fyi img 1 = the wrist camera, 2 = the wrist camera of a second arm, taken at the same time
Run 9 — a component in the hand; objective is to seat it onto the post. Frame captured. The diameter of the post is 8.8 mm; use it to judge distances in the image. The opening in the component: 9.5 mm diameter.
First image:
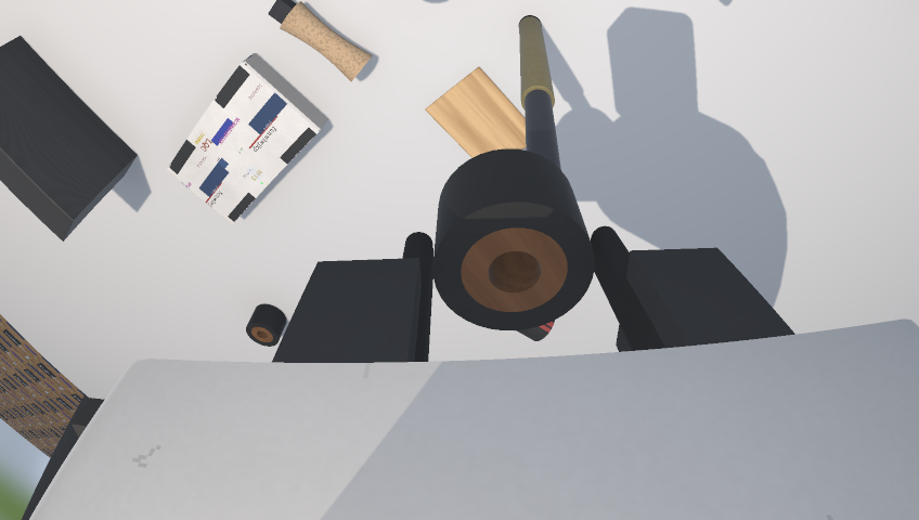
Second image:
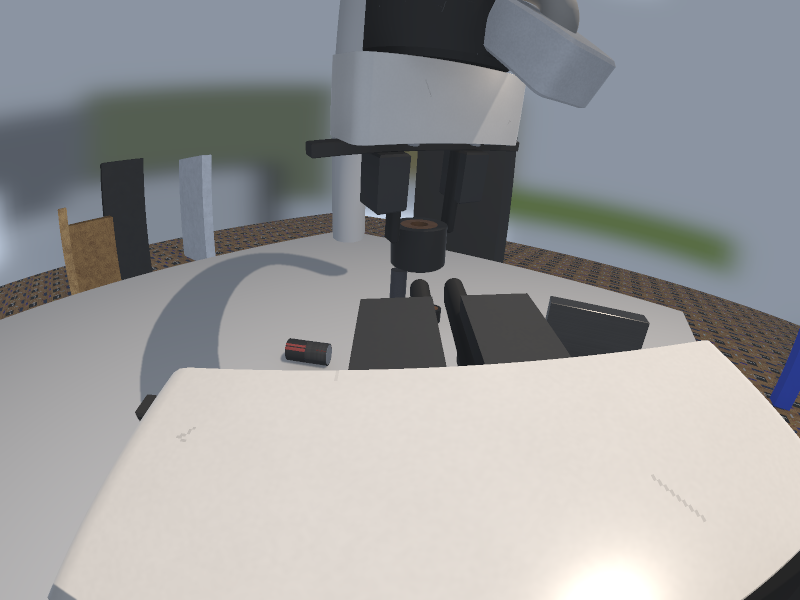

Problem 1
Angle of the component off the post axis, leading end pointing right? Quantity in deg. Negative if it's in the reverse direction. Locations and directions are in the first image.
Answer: -5
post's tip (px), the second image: [399, 269]
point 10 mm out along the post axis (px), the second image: [400, 251]
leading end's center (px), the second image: [417, 262]
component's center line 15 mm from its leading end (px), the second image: [418, 236]
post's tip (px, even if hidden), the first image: [546, 214]

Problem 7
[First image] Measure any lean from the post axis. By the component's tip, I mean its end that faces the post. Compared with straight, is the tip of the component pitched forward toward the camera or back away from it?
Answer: The tip is pitched back away from the camera.
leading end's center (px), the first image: [506, 209]

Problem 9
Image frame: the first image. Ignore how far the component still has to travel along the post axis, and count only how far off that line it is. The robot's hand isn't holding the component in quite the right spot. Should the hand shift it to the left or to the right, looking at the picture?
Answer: It should shift it to the right.

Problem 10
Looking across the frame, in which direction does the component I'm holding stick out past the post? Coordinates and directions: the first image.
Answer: To the left.
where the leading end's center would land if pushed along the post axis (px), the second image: [417, 270]
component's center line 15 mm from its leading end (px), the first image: [512, 250]
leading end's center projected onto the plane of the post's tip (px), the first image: [507, 198]

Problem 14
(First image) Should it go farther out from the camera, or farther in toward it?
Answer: Farther out from the camera, 4.3 mm.

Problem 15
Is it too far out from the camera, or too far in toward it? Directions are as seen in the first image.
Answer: Too far in toward the camera, 4.3 mm.
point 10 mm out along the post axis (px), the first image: [548, 242]
